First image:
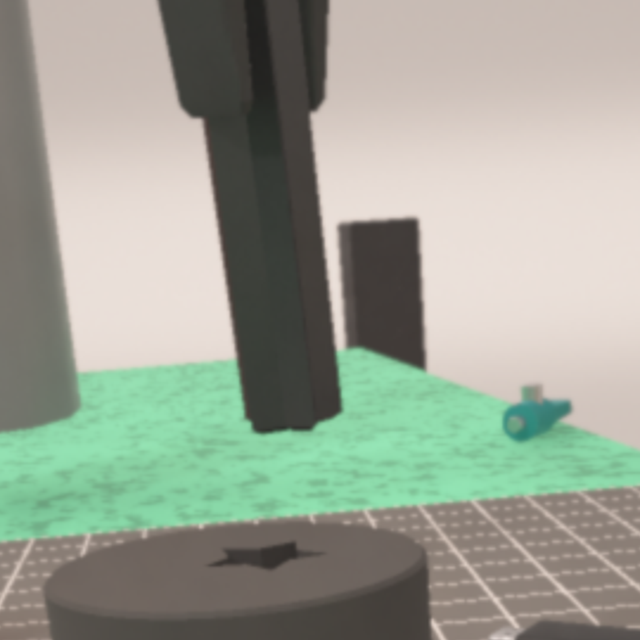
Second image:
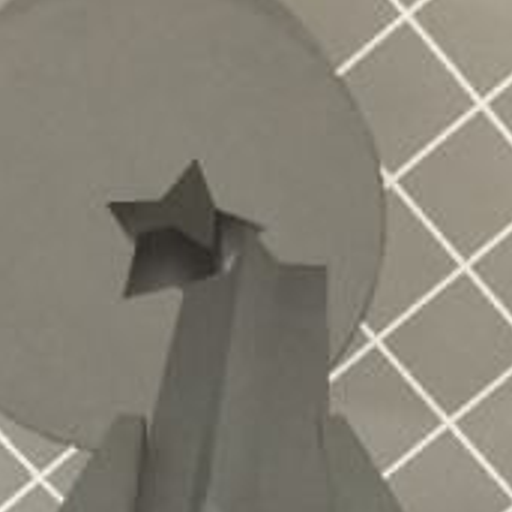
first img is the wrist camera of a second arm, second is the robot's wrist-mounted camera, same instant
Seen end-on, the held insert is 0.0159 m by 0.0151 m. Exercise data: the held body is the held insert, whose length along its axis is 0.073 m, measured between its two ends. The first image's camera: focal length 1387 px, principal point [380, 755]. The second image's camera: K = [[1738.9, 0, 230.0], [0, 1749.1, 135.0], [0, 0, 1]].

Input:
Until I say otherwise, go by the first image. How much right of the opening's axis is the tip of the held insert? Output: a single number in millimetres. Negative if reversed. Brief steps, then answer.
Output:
Tip at [291, 425], opening at [264, 555]
Gap along the axis ≈ 19.0 mm
Pushed straight in, it lands at [302, 544]
Its miss has a component of 38.6 px right
Scale that way ≈ 6.28 px/mm
Offset = 38.6 / 6.28 = 6.1 mm
So: 6.1
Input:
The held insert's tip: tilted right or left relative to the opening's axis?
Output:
Right
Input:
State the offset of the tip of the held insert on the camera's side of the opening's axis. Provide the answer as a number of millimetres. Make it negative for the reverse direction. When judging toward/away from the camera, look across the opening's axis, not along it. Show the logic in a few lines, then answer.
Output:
The first image: tip at [291, 425], opening at [264, 555]
The second image: tip at [260, 295], opening at [182, 241]
Let g be the gap along the axis, d the offset away from the first image's camera, and s the offset to the right in the first image
s ≈ 6.1 mm
In the first image it looks 19.8 mm out along the axis: 0.98 g + 0.22 d = 19.8
In the second image it looks 8.3 mm across the axis (right is positive): 0.82 d + 0.58 s = 8.3
Solving: g = 18.9 mm, d = 5.8 mm
So: -5.8
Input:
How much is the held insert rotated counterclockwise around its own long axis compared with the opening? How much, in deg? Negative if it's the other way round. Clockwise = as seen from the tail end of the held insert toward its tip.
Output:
18
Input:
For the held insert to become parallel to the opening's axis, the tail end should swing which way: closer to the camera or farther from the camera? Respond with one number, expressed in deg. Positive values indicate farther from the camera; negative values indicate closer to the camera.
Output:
5
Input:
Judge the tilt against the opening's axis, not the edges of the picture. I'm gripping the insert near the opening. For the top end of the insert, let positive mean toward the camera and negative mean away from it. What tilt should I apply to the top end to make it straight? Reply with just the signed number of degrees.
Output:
-5
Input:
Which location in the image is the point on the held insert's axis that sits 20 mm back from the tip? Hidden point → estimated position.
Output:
[274, 292]
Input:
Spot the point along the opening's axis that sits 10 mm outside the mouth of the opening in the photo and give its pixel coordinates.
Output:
[258, 492]
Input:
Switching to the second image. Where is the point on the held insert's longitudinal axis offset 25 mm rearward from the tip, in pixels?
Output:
[251, 374]
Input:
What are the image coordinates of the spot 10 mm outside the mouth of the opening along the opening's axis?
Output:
[183, 263]
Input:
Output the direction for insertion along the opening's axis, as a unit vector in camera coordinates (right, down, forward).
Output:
[-0.04, -0.20, 0.98]
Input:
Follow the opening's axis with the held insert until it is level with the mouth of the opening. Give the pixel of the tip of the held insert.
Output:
[250, 249]
